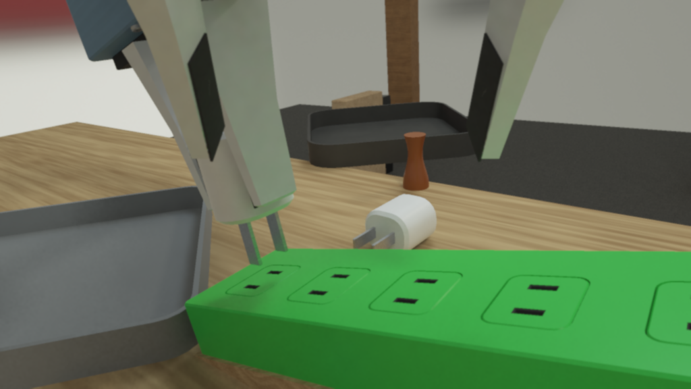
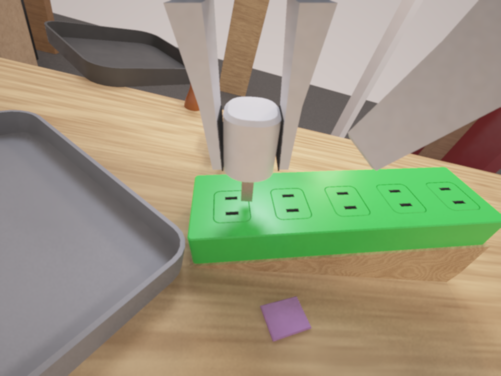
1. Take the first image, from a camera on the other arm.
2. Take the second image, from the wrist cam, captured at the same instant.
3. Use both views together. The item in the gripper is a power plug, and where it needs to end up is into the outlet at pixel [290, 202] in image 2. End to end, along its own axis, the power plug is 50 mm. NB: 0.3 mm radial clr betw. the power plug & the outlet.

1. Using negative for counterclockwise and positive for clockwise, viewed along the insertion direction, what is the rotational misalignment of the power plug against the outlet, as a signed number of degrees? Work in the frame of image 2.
+5.4°
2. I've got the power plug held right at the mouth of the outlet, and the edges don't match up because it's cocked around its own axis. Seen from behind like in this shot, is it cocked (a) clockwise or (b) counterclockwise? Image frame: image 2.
a
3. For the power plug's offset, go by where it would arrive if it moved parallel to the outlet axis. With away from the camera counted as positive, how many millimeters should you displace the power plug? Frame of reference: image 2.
6.6 mm
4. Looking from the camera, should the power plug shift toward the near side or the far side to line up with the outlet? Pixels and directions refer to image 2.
Far side
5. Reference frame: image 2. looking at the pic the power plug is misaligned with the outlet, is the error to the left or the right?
to the left
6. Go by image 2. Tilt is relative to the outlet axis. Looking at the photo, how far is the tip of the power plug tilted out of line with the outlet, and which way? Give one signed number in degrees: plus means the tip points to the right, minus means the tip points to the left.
-1.9°
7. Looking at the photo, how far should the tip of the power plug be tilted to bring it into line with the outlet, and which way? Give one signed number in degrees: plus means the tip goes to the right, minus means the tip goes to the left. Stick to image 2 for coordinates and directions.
1.9°
